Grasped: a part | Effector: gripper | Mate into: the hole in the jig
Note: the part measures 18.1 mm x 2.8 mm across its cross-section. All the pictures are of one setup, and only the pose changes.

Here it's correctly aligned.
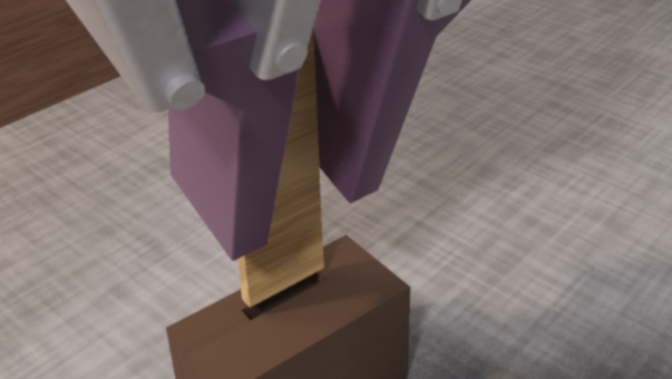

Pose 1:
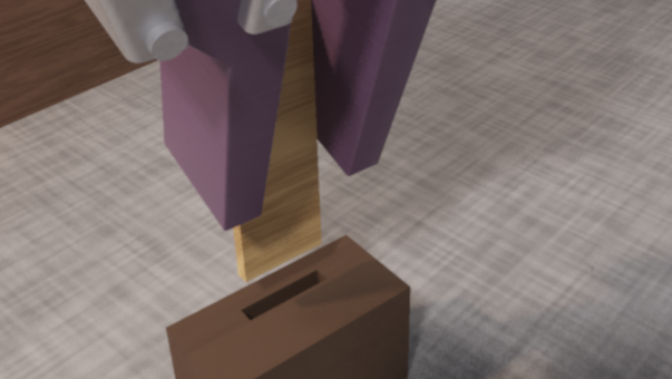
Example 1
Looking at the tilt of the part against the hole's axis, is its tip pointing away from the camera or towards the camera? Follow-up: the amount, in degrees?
0°

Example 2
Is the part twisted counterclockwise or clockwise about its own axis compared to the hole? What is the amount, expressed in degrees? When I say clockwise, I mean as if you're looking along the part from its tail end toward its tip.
0°

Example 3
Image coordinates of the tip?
(281, 259)

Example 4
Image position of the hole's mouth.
(284, 294)

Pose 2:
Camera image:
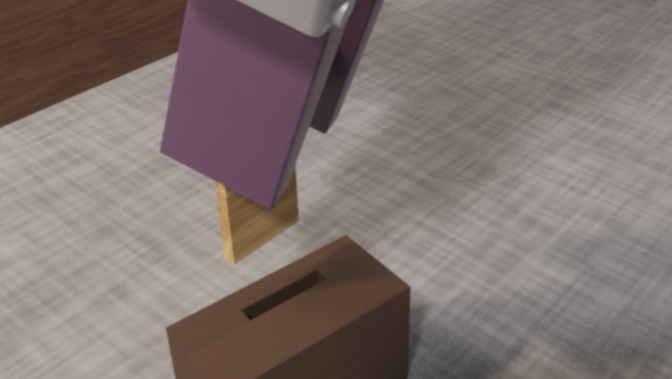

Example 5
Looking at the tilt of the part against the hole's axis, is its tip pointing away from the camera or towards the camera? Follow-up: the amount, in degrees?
0°

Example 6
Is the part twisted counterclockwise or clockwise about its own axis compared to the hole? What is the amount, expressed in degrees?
Counterclockwise, 11°

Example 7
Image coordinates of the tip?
(263, 240)

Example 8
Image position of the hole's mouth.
(284, 294)

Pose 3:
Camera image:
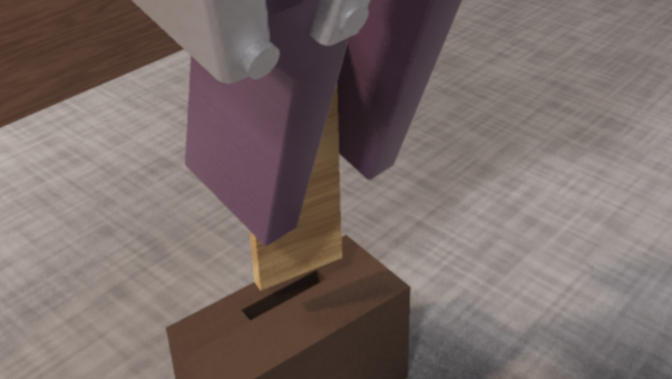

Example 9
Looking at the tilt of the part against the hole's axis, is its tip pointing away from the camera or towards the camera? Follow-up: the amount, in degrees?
0°

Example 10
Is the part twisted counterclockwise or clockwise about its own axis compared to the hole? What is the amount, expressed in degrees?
Clockwise, 8°

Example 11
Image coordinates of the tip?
(299, 270)

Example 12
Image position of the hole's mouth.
(284, 294)

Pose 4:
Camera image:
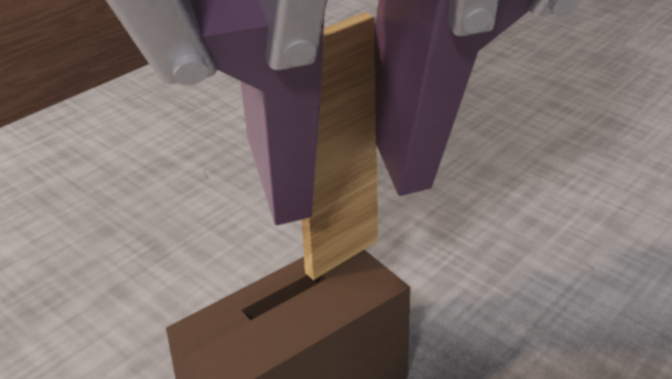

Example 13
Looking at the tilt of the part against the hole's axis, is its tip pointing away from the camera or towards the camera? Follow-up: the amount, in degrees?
Away, 2°

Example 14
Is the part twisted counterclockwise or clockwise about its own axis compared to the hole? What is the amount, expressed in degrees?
Counterclockwise, 2°

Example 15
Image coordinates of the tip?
(342, 257)

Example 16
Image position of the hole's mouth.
(284, 294)

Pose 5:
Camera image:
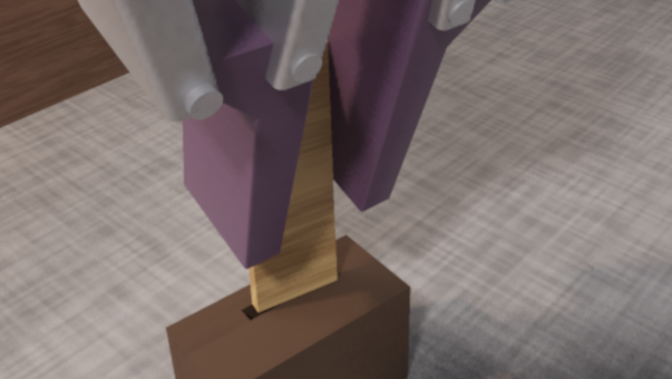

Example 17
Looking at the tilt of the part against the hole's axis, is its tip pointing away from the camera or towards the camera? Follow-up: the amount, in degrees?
Towards, 1°

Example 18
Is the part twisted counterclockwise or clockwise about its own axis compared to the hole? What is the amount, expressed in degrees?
Clockwise, 8°

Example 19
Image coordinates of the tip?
(295, 292)

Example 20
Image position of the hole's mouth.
(284, 294)
